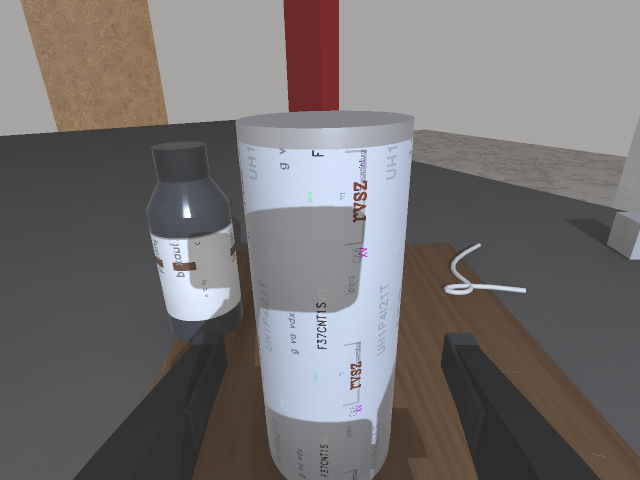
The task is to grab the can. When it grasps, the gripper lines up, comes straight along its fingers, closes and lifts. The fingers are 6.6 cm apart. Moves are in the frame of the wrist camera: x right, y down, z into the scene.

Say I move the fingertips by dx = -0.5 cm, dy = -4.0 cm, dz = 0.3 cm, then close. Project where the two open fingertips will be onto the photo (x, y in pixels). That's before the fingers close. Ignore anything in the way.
[213, 219] and [422, 217]

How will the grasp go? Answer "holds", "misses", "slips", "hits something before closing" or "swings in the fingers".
holds

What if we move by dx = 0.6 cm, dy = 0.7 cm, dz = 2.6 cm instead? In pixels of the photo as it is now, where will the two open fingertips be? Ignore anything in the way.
[258, 346] and [434, 347]

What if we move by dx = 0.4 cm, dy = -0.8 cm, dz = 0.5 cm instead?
[242, 319] and [448, 319]
